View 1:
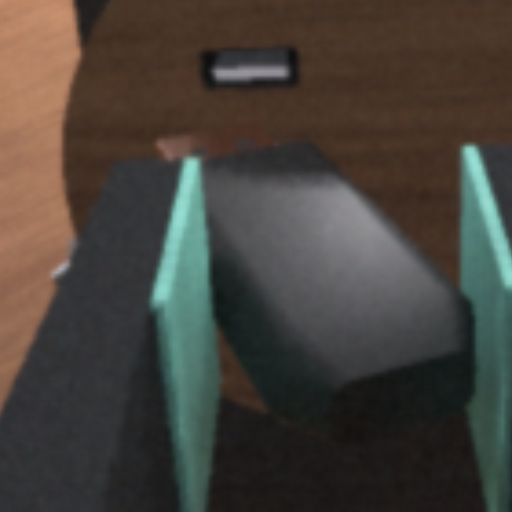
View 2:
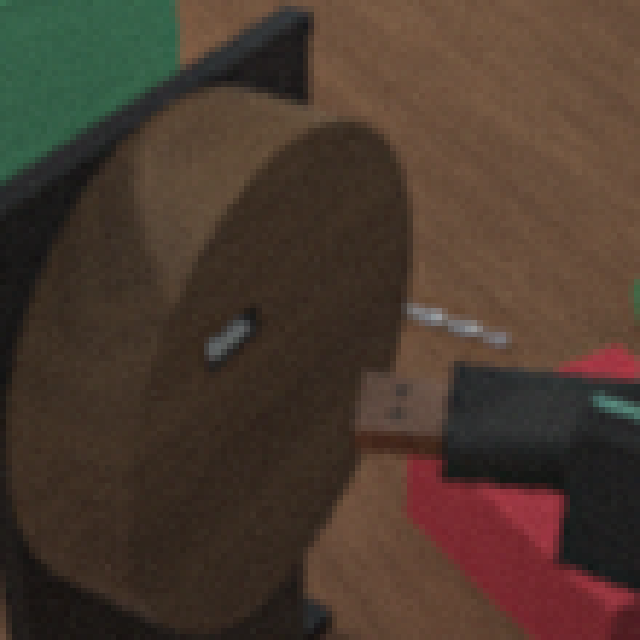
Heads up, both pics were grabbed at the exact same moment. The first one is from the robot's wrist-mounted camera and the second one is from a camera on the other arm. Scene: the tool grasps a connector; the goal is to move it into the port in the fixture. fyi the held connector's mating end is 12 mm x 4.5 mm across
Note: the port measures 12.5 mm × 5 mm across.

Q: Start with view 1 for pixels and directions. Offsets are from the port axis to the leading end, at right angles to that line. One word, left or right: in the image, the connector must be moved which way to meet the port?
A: right
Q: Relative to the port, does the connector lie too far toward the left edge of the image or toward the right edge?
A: It lies too far toward the left edge.
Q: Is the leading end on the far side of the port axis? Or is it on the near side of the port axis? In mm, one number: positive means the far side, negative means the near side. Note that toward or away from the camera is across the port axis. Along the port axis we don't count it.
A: 3
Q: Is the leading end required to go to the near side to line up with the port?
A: yes
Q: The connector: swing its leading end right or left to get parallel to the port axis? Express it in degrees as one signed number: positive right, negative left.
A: 22
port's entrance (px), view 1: [249, 68]
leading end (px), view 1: [208, 148]
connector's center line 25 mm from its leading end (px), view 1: [282, 242]
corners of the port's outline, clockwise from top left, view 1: [201, 52], [295, 48], [297, 84], [204, 87]
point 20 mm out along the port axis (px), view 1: [237, 125]
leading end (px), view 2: [357, 410]
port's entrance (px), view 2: [233, 338]
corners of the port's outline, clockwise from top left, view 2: [208, 345], [257, 302], [257, 331], [209, 374]
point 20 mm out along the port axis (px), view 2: [356, 382]
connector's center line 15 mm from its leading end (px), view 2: [467, 422]
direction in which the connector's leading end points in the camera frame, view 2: [-0.99, -0.10, 0.04]
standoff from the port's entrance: 22 mm
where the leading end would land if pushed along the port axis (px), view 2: [221, 360]
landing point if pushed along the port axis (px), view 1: [226, 83]
